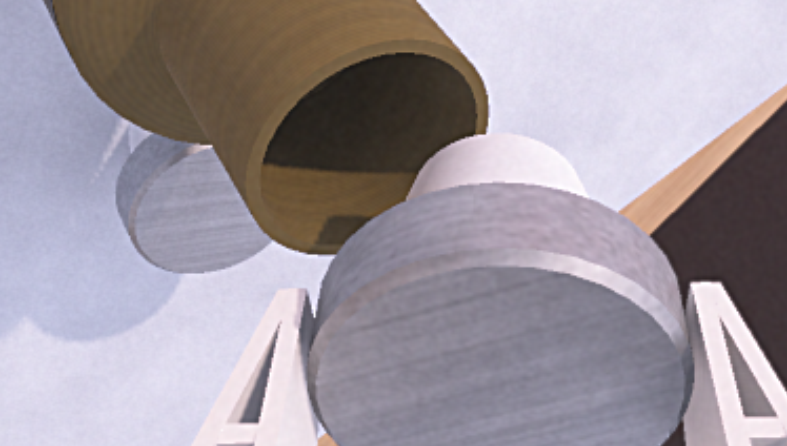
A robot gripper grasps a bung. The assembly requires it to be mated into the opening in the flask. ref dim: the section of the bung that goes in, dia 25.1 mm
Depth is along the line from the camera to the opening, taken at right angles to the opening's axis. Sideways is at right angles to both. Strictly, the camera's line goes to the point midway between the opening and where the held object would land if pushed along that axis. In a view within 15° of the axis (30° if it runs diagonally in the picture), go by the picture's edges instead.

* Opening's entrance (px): (373, 155)
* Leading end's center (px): (497, 203)
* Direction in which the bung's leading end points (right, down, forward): [0.01, -0.68, 0.73]
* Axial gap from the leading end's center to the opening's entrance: 0.88 cm
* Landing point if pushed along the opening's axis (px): (458, 155)
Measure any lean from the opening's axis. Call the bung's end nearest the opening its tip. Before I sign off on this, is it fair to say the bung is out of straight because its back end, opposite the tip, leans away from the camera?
No
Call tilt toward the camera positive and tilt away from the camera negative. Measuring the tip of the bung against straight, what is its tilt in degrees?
-19.6°
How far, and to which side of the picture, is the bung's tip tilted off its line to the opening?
23.6° to the right
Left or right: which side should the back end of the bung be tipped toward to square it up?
Right
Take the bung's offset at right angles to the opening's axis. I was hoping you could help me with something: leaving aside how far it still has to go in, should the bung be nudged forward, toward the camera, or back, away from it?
forward
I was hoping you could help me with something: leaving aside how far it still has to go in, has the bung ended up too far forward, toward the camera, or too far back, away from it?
back
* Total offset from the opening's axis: 1.15 cm
